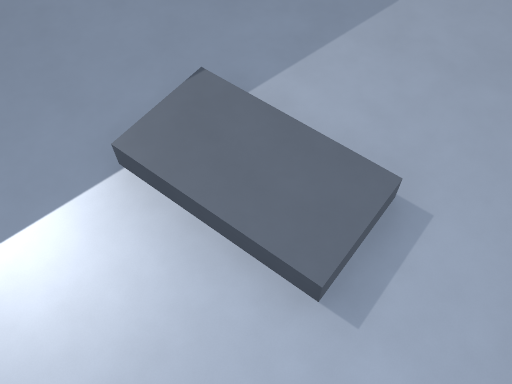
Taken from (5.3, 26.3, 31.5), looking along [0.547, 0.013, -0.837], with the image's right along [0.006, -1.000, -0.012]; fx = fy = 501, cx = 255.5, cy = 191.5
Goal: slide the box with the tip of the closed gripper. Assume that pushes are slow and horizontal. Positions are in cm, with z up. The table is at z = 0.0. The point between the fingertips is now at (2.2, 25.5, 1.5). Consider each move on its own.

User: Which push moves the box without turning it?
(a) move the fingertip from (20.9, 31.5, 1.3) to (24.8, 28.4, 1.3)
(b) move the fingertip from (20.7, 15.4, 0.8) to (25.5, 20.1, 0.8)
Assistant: (a)

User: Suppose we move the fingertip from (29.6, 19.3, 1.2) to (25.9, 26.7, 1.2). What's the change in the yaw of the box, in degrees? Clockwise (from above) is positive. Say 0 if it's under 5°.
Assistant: 26

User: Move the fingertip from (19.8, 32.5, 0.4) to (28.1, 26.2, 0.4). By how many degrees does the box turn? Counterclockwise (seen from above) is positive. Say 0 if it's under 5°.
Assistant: 0

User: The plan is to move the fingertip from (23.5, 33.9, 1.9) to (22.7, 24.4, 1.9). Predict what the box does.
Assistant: It slides, and turns counterclockwise by about 20° (seen from above).

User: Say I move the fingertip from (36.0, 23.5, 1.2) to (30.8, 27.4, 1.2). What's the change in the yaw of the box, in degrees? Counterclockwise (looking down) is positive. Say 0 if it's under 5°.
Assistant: 12

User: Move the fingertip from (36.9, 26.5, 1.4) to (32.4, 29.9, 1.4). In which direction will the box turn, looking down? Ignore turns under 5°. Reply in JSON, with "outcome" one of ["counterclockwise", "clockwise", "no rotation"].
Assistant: {"outcome": "counterclockwise"}

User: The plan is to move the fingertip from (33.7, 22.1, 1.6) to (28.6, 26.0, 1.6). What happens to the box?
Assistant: It slides along with almost no turn.
